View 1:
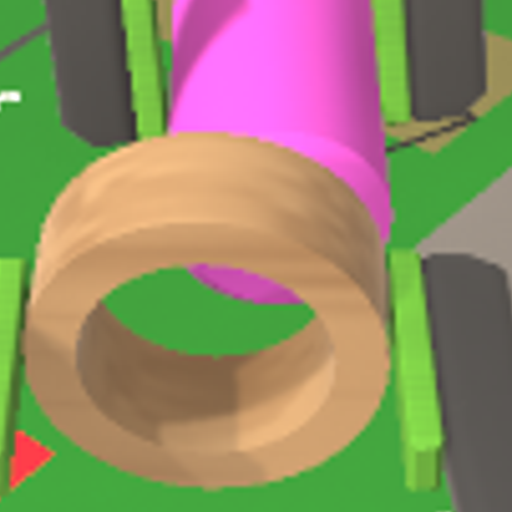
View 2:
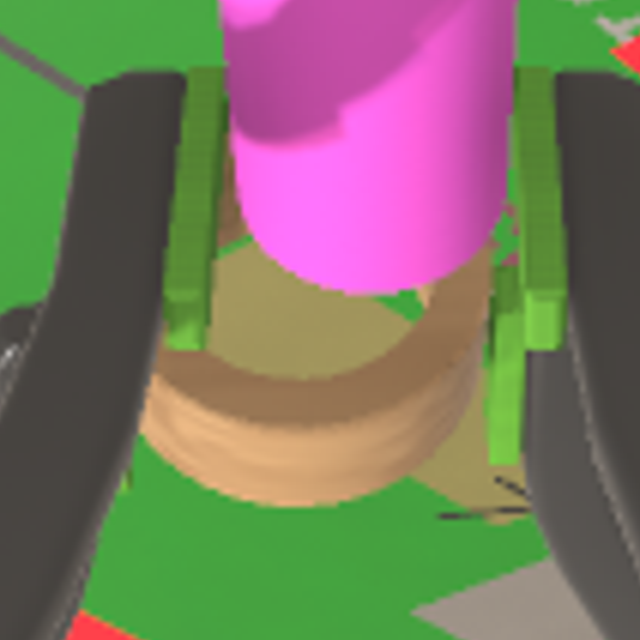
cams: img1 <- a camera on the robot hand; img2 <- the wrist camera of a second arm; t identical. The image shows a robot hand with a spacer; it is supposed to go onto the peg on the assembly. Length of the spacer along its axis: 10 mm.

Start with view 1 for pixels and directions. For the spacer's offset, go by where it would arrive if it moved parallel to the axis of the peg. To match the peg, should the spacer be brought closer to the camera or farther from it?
Farther

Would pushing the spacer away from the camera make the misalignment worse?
No

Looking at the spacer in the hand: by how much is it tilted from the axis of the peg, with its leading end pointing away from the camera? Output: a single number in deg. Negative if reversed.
0

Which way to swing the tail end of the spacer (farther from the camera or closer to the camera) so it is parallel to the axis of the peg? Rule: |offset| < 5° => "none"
none
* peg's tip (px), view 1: [279, 236]
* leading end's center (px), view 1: [212, 266]
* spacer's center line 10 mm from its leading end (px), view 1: [205, 359]
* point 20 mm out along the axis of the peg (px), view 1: [284, 423]
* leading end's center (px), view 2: [299, 257]
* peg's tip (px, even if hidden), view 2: [373, 193]
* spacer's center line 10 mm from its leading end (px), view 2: [298, 335]
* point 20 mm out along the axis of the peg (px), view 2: [376, 349]
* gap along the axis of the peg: 5.0 mm
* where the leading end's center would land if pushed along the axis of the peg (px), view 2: [296, 216]
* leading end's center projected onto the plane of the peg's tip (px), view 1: [212, 224]

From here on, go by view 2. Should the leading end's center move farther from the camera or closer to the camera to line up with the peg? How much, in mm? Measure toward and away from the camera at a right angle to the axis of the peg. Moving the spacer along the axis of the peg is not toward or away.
farther, 1.5 mm

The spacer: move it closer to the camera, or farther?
Farther

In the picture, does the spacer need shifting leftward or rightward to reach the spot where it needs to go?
It needs shifting rightward.

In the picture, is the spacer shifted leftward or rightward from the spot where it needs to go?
It's shifted leftward.
